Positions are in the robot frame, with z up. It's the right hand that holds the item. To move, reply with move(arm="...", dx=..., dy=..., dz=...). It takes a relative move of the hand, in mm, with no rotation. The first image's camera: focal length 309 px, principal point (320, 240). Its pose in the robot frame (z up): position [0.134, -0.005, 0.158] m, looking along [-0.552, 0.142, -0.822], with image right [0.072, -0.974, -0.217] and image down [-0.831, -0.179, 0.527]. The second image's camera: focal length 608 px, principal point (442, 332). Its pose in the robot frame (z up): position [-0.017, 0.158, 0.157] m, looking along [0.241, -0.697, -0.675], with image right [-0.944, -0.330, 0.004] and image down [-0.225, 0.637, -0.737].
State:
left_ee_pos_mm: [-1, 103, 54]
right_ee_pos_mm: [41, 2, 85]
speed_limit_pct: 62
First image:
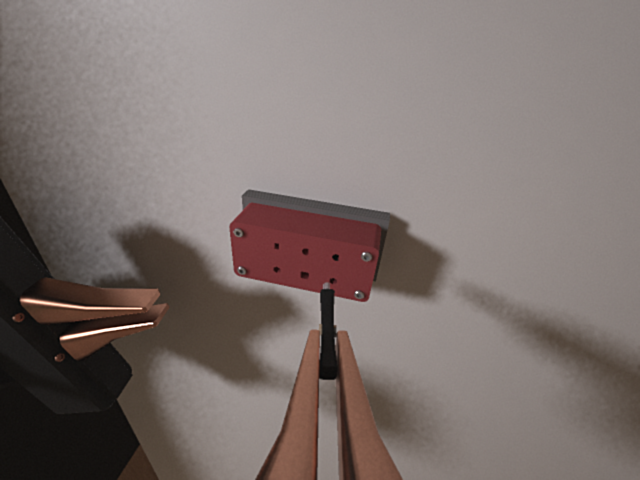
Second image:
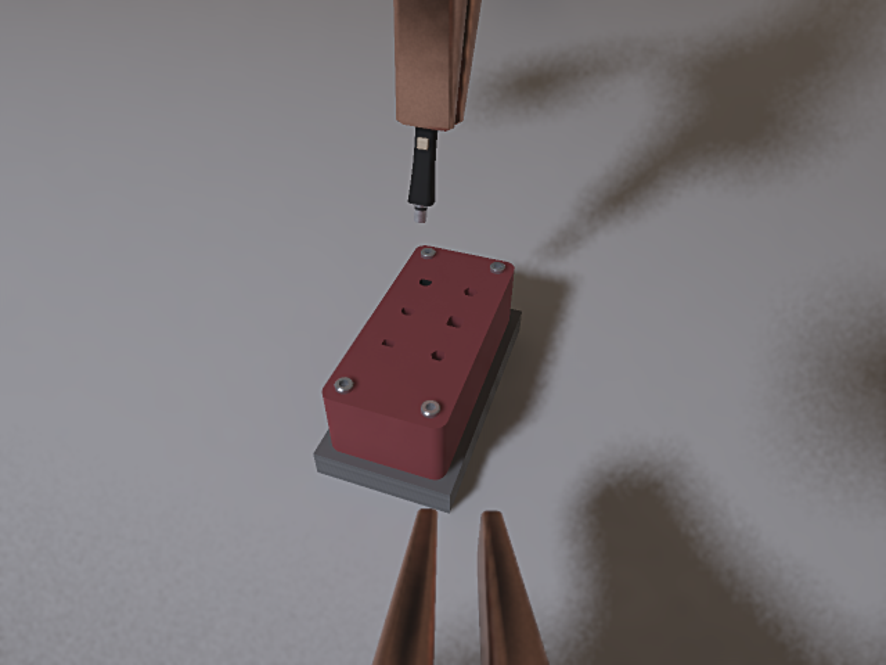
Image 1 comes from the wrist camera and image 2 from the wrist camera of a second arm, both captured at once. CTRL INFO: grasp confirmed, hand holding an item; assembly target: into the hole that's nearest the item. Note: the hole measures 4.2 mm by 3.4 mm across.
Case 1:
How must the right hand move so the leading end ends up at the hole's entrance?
move(arm="right", dx=-1, dy=0, dz=-23)
